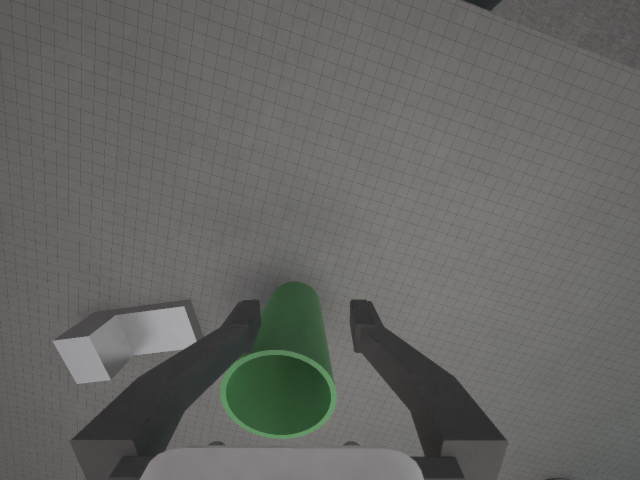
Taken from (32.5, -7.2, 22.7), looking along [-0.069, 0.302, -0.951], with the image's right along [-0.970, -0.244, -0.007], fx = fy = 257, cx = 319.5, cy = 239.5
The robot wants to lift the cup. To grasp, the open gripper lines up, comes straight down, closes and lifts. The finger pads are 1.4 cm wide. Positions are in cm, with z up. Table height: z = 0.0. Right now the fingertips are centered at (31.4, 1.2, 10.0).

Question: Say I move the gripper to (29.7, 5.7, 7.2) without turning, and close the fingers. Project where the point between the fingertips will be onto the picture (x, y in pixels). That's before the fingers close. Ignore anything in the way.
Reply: (315, 345)

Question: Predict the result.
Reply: It's held firmly, and lifts cleanly.
